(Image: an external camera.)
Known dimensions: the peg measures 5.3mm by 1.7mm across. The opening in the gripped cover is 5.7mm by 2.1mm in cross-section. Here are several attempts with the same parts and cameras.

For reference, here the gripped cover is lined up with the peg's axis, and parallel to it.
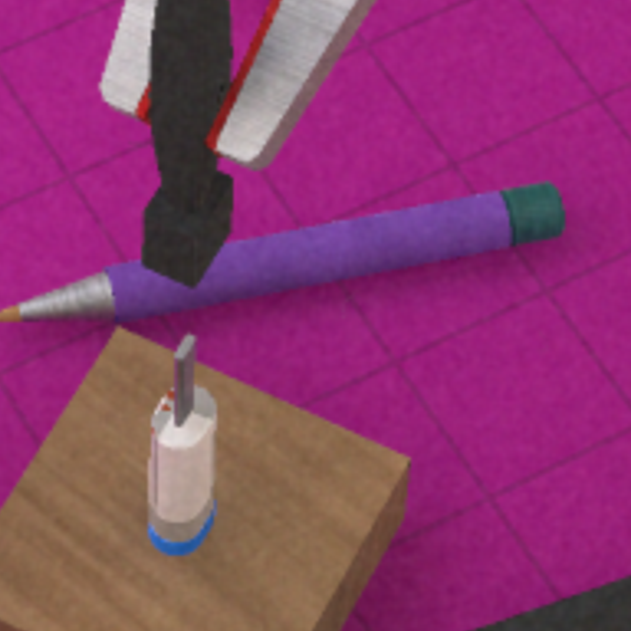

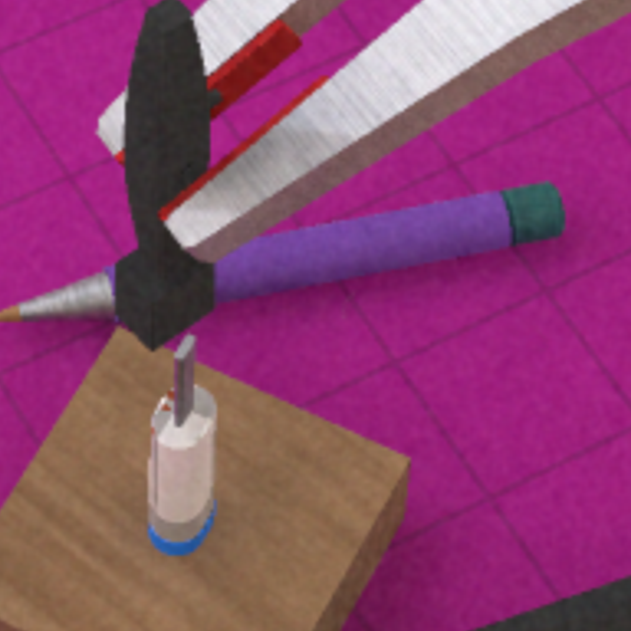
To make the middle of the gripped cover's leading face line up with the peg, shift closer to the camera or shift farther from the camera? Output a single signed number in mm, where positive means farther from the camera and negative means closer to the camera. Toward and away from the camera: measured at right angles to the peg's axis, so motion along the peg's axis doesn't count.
5.8
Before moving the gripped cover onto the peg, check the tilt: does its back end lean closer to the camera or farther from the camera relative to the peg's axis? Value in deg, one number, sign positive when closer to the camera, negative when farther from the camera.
0
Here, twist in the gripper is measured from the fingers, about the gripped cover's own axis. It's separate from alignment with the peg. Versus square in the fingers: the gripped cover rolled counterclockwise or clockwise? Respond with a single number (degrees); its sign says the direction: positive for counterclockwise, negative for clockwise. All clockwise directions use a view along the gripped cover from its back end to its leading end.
7
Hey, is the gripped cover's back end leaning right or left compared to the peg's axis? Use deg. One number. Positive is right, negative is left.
0
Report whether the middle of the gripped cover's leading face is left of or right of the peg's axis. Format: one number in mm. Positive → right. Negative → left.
-3.3
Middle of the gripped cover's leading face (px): (164, 311)
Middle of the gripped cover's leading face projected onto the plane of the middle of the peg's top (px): (164, 376)
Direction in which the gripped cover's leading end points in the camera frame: [0.00, 0.60, 0.80]

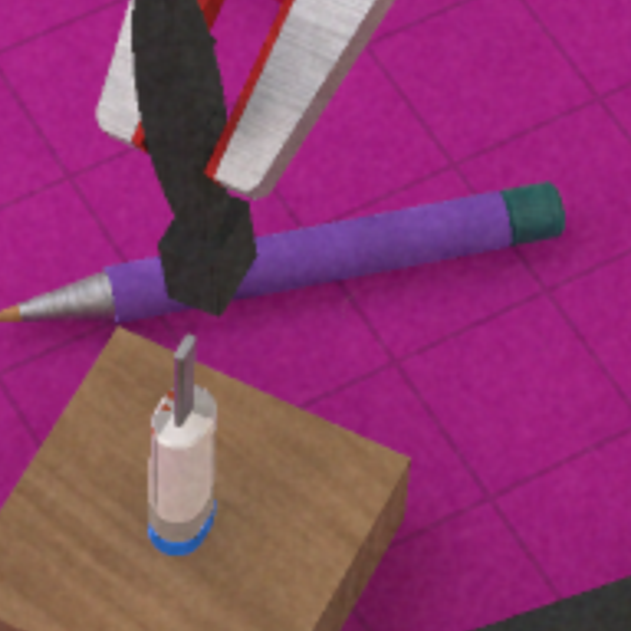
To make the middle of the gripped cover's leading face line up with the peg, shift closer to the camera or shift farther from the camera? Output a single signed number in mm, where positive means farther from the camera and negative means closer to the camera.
6.4
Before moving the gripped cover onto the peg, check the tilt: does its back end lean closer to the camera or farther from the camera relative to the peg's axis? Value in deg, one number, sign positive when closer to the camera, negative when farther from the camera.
0
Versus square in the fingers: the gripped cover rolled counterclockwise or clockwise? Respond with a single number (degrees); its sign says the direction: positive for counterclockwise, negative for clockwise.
0
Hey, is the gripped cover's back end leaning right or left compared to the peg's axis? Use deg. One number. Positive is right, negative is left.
-7
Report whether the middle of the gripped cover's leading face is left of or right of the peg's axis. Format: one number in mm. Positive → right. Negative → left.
4.1
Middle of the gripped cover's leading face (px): (212, 276)
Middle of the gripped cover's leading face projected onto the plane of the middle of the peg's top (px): (209, 380)
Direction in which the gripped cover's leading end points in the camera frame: [0.12, 0.60, 0.79]

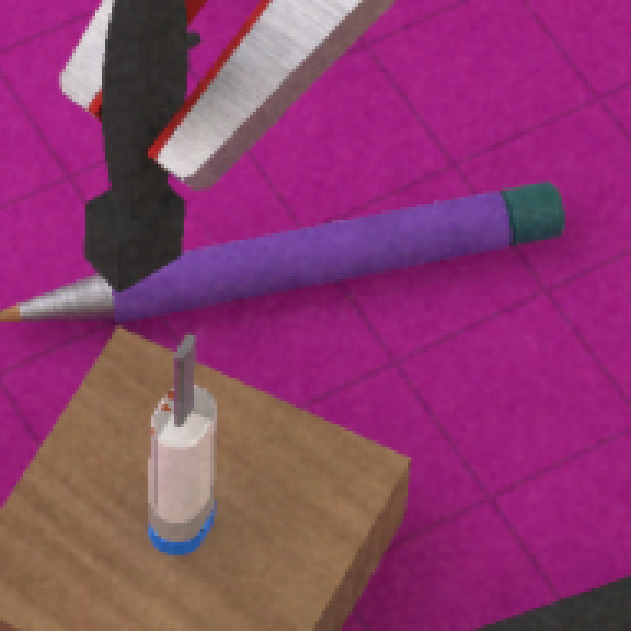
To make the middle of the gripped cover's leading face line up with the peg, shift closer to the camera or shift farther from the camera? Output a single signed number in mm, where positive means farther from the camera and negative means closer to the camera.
-5.2
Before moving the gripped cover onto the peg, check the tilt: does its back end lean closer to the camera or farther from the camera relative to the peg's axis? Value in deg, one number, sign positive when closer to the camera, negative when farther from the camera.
-1
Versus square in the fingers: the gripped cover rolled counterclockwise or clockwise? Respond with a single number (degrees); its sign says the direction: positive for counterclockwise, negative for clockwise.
-10
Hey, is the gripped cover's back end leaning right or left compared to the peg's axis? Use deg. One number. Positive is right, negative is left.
2
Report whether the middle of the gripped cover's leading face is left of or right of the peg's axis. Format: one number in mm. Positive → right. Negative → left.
-8.7
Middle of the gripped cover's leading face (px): (132, 256)
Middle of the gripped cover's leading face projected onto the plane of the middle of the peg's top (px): (132, 319)
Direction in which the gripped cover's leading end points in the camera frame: [-0.04, 0.61, 0.79]

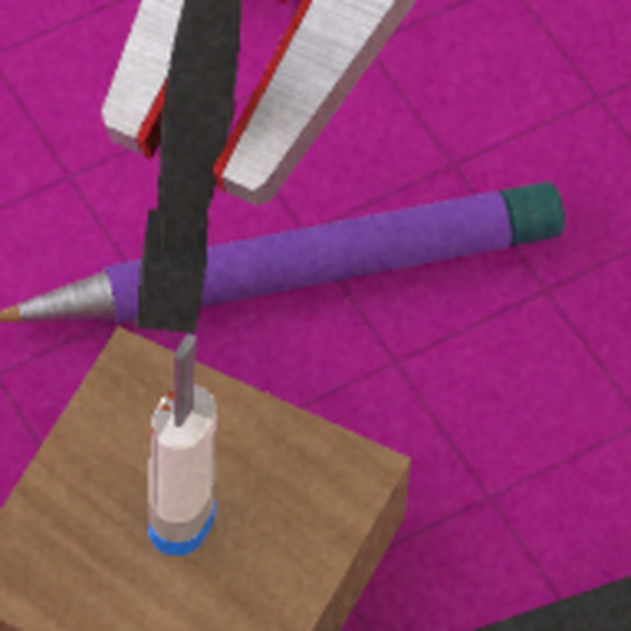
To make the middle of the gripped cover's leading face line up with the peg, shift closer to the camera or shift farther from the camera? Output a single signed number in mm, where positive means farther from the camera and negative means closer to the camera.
-0.4
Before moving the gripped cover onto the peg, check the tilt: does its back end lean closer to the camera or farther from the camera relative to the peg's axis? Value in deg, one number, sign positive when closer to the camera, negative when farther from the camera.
-10
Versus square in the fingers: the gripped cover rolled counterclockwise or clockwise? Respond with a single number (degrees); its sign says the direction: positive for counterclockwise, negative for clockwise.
25
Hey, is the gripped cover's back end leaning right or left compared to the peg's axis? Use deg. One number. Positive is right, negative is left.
5
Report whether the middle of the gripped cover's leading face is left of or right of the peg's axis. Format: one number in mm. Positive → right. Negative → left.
-3.0
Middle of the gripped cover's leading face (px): (167, 301)
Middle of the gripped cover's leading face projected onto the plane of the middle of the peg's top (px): (167, 344)
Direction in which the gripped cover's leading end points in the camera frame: [-0.10, 0.72, 0.69]

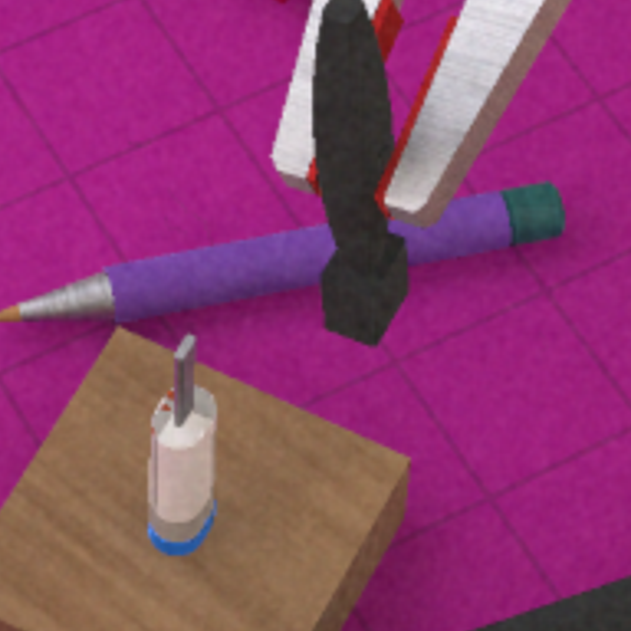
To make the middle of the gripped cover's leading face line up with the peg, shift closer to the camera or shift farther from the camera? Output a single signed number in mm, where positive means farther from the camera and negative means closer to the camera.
-8.8
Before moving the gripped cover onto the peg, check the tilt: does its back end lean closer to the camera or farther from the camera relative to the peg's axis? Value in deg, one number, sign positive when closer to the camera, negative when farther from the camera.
-2
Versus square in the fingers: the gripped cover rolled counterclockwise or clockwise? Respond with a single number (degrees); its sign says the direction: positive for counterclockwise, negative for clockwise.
-1
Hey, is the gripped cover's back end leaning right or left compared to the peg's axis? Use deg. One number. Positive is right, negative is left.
-5
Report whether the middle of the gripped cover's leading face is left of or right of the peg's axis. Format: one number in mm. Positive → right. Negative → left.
29.5
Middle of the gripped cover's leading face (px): (367, 309)
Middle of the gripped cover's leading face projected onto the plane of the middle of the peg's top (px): (366, 312)
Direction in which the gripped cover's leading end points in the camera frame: [0.09, 0.63, 0.77]
